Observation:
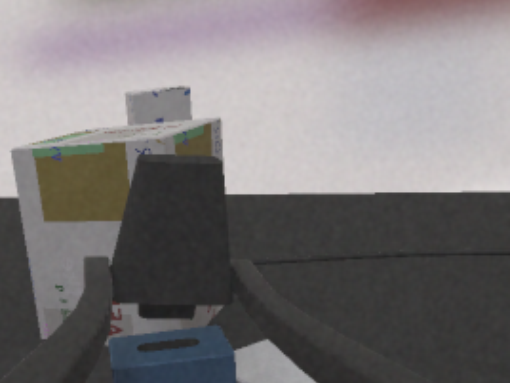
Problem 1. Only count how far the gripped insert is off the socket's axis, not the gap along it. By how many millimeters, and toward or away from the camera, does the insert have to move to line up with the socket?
1.8 mm away from the camera.

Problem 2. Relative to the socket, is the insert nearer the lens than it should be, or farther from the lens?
Nearer

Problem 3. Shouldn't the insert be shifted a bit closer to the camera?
No

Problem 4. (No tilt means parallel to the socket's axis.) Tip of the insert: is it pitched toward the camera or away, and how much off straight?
Away, 3°

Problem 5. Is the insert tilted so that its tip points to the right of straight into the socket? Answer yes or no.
no

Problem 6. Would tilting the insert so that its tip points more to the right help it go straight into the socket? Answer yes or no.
yes

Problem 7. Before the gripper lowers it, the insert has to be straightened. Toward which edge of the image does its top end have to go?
Left
